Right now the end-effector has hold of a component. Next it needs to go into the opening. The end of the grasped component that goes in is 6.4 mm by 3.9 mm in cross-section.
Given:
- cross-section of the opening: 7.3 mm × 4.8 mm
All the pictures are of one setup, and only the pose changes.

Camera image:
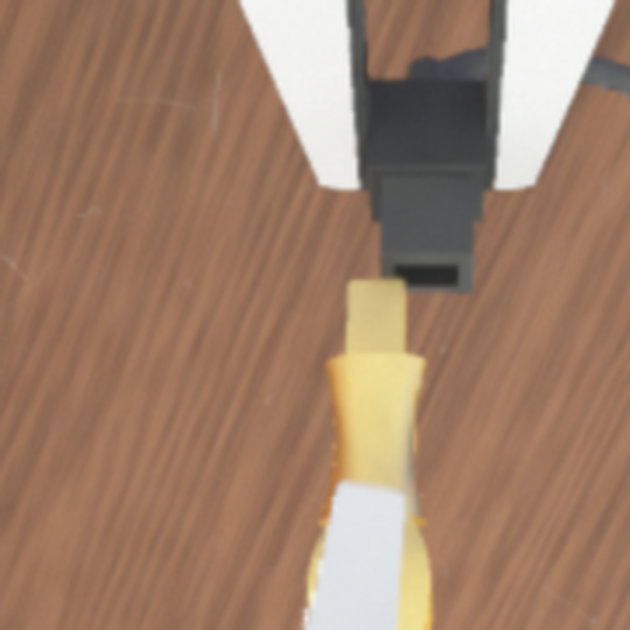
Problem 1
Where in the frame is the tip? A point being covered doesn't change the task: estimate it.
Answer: (377, 287)
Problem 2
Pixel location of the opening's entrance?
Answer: (426, 275)
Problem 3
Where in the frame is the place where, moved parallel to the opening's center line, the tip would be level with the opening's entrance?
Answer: (377, 275)
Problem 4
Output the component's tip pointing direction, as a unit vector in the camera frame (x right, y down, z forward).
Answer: [0.00, -0.89, 0.45]

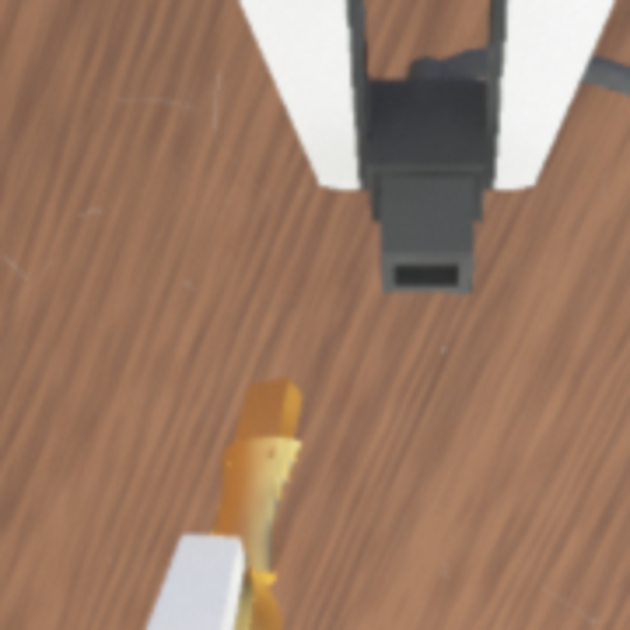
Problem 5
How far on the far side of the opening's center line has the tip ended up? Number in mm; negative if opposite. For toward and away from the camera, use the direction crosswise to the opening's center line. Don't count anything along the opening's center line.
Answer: +27.8
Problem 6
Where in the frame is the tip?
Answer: (275, 388)
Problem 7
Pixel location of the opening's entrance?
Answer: (426, 275)
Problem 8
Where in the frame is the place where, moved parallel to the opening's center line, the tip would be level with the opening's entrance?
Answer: (275, 384)
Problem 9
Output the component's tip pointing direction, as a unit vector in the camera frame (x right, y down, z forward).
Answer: [0.11, -0.81, 0.58]

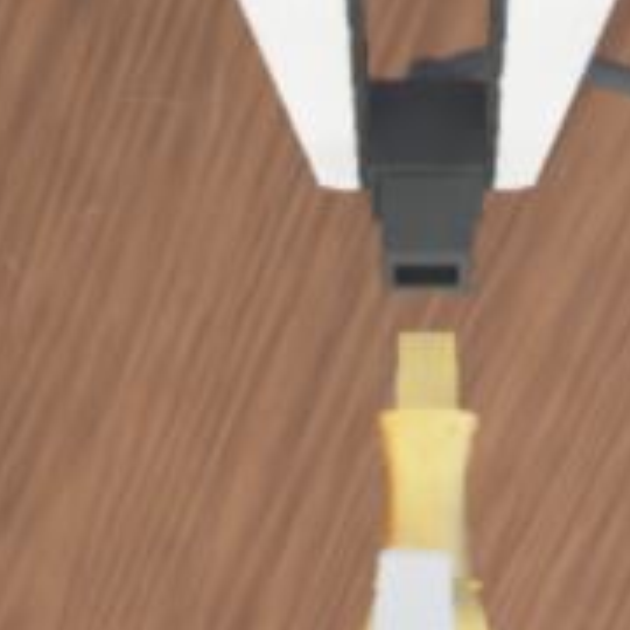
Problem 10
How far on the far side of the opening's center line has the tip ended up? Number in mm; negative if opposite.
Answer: 0.0
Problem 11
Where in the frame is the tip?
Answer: (426, 339)
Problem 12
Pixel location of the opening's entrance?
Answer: (426, 275)
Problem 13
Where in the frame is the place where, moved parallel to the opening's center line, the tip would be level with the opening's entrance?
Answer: (426, 275)
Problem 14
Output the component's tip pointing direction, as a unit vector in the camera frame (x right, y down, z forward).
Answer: [0.00, -0.89, 0.45]

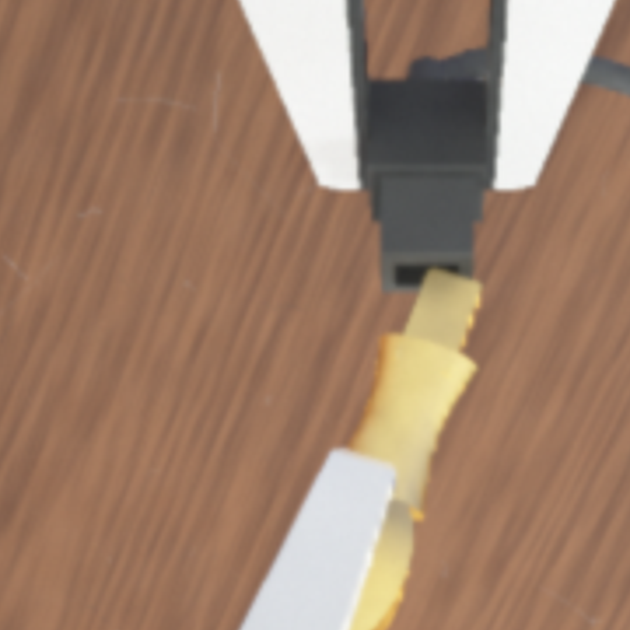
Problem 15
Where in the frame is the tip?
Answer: (455, 283)
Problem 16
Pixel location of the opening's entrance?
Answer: (426, 275)
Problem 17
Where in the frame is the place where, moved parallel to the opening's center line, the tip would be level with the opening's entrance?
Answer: (455, 275)
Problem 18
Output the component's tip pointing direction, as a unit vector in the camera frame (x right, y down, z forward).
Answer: [0.31, -0.83, 0.46]

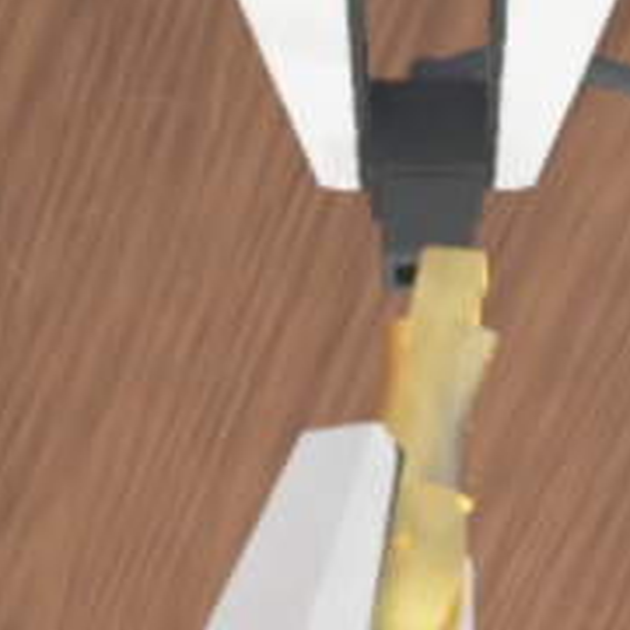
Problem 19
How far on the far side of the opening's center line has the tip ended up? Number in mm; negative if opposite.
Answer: -17.8
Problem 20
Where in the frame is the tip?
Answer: (456, 260)
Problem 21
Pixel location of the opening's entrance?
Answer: (426, 275)
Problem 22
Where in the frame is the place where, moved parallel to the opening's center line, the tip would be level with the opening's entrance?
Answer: (455, 182)
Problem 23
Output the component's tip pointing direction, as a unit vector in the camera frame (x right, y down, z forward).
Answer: [0.16, -0.79, 0.60]
